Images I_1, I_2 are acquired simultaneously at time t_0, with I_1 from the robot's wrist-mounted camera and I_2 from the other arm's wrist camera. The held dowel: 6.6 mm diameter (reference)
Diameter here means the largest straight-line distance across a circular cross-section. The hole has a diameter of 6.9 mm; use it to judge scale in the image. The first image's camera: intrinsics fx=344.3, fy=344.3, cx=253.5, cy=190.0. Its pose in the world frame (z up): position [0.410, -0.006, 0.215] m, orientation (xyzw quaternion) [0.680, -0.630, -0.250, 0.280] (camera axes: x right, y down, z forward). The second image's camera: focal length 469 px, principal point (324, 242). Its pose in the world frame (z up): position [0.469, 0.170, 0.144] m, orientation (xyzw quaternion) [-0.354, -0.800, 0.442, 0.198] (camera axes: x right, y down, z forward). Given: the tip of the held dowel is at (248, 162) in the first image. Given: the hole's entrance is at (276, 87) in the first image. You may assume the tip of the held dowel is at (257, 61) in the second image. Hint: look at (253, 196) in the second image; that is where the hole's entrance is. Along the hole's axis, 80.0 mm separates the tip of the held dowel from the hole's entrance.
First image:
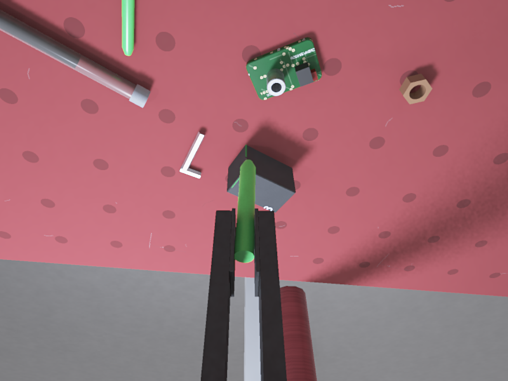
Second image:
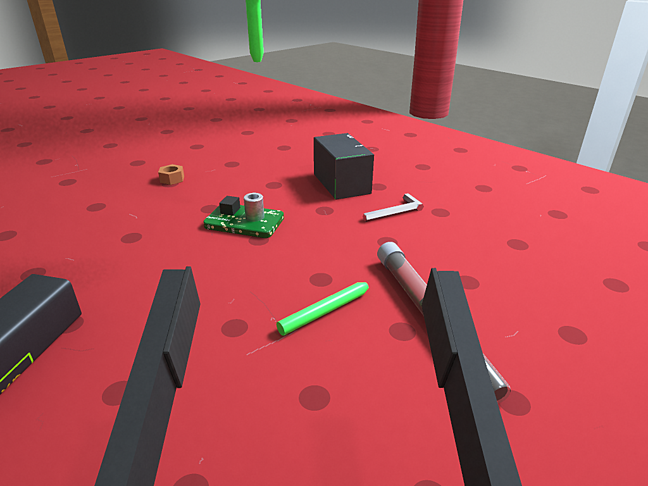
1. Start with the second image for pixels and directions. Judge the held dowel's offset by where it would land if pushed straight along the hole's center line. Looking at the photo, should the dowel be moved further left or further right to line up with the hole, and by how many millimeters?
Further left, 7.7 mm

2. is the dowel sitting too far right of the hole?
yes

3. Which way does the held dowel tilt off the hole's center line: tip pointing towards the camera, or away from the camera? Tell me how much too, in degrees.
3° away

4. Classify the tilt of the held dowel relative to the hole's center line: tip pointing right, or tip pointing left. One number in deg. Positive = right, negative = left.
0

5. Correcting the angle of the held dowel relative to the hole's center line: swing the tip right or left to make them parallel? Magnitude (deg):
0°

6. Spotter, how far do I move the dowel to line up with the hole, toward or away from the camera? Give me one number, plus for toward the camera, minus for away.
-16.7 mm
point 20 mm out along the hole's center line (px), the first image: (278, 104)
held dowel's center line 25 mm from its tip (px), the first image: (246, 202)
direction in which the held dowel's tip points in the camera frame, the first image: [0.02, -0.67, 0.74]
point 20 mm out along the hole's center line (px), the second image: (250, 165)
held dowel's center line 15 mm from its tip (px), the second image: (254, 27)
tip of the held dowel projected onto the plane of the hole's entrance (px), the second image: (267, 208)
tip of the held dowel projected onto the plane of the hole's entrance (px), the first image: (248, 78)

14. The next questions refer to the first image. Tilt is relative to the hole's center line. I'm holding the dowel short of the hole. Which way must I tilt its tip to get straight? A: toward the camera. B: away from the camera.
A

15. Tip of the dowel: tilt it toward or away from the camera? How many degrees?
Toward, 2°

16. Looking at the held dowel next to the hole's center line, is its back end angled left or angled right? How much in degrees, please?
1° left
